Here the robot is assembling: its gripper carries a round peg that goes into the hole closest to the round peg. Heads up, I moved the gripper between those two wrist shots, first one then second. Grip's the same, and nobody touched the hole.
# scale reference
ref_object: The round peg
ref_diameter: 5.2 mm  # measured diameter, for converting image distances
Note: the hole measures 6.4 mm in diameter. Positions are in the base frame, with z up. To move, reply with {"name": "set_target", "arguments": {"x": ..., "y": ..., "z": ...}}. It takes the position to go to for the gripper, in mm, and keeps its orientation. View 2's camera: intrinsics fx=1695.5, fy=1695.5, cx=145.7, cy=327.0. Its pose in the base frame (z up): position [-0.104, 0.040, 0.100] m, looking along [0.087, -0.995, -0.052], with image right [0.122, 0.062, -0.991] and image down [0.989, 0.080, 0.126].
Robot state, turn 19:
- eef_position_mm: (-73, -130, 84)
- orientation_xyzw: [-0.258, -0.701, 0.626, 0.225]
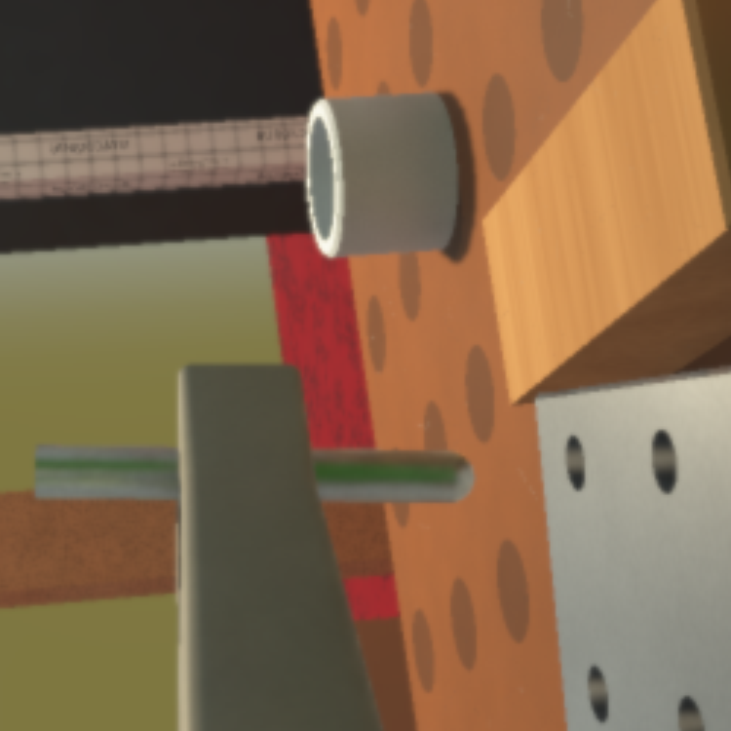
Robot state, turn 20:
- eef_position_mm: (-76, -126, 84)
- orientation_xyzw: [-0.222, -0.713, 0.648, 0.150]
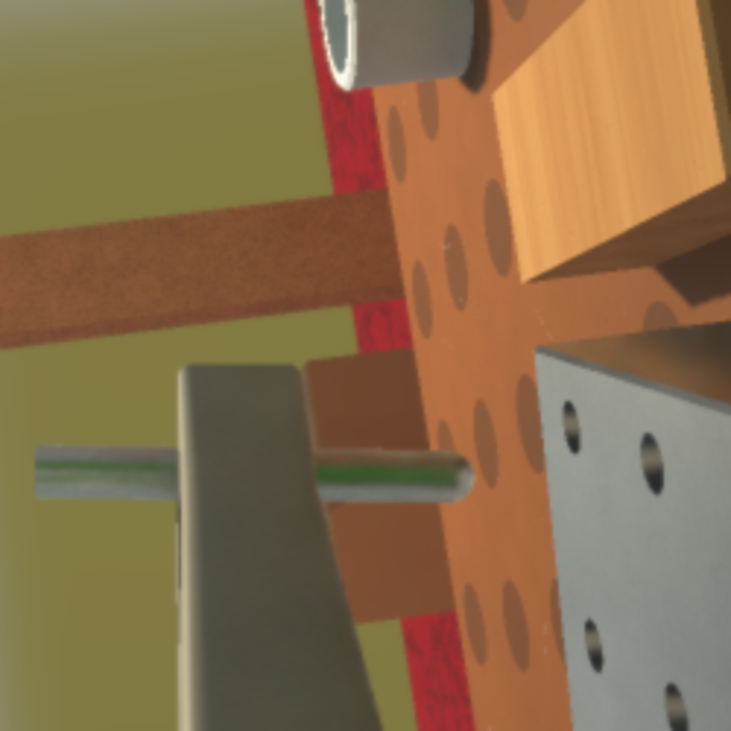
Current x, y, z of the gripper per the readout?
(-76, -126, 84)

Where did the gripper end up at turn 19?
(-73, -130, 84)
